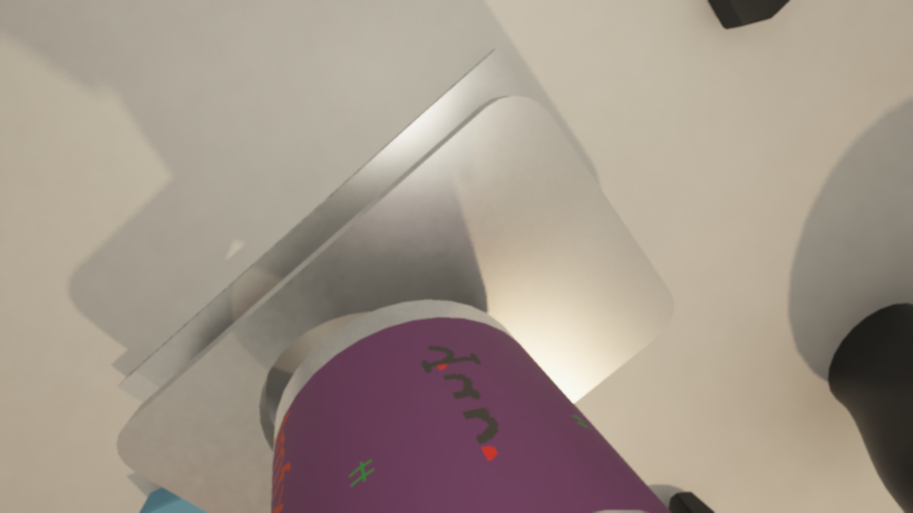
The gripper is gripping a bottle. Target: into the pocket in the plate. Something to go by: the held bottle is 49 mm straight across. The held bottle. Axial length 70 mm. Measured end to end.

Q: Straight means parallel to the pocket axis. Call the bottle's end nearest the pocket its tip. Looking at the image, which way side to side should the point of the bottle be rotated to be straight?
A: Right
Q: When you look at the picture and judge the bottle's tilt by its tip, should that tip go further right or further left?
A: The tip should go further right.
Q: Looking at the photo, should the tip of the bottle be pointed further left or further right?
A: It should be pointed further right.
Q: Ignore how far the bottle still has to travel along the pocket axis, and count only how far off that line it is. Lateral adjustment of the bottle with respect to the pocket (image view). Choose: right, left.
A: Left
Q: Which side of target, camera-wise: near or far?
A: Near.
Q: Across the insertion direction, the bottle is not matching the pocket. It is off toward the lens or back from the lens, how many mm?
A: Toward the lens, 10.3 mm.
